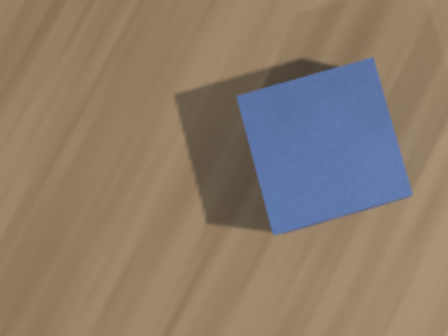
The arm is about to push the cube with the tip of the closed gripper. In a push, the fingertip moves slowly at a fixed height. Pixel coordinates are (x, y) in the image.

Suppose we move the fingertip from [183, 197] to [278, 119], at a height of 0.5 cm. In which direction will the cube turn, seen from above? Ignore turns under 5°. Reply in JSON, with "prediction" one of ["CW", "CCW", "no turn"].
{"prediction": "CW"}

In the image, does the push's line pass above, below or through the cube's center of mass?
Above it

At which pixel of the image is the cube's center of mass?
[327, 149]
